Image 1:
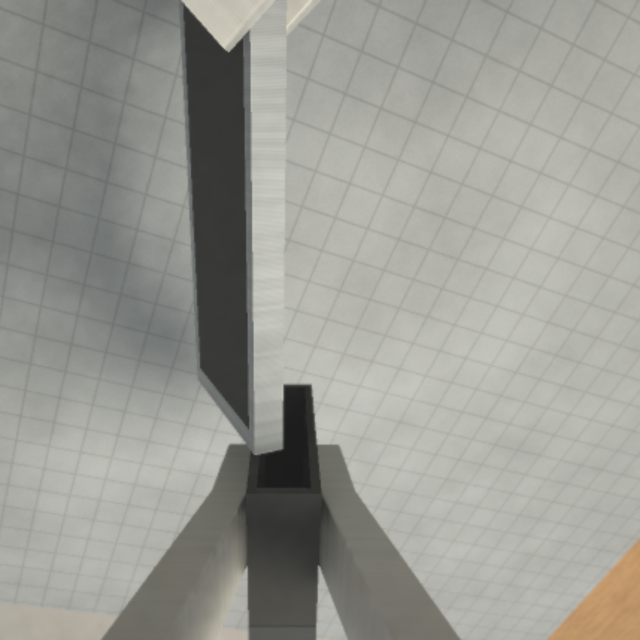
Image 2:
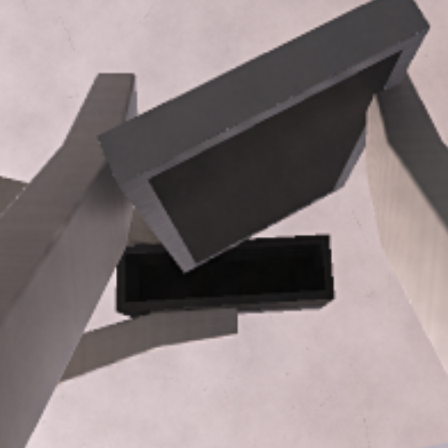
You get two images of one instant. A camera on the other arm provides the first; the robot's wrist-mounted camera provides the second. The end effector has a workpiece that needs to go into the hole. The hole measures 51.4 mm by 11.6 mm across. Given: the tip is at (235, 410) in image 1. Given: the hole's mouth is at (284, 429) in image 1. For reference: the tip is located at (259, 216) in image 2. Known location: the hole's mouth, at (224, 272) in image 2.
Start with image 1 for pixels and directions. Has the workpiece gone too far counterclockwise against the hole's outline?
Yes

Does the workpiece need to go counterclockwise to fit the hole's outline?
No

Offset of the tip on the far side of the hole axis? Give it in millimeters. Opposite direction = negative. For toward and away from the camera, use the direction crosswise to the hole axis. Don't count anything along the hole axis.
+10.3

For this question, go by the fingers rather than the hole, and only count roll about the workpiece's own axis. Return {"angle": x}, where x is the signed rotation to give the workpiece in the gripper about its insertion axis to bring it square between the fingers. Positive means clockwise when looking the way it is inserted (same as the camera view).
{"angle": 27}

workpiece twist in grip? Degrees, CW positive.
-27°
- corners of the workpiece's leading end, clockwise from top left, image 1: (197, 379), (220, 375), (282, 449), (254, 455)
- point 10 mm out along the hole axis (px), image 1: (284, 393)
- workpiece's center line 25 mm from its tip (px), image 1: (233, 321)
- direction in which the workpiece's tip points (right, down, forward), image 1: [-0.01, 0.93, 0.37]
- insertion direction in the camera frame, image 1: [-0.01, 0.93, 0.37]
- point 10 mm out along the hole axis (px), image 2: (223, 268)
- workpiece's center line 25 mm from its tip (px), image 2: (260, 201)
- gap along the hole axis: 0.3 mm
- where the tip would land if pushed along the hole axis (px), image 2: (259, 216)
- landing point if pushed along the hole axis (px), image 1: (235, 411)

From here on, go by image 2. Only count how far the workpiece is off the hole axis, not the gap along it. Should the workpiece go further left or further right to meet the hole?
left

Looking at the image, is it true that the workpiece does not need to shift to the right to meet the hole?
Yes
